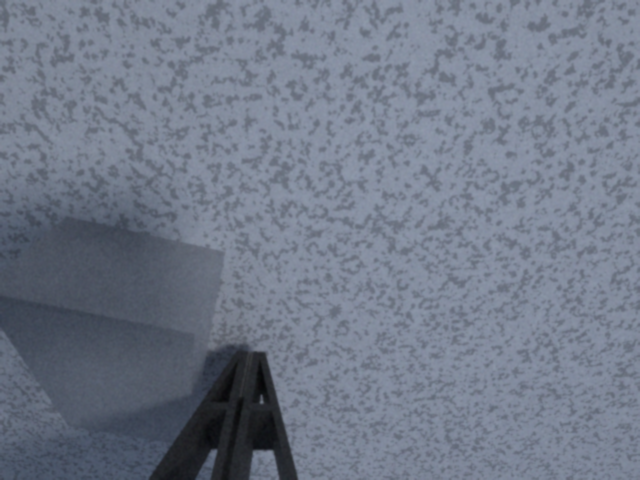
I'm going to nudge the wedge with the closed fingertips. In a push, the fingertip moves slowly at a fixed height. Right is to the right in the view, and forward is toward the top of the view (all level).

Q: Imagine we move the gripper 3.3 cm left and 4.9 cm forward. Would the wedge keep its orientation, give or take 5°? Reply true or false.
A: false
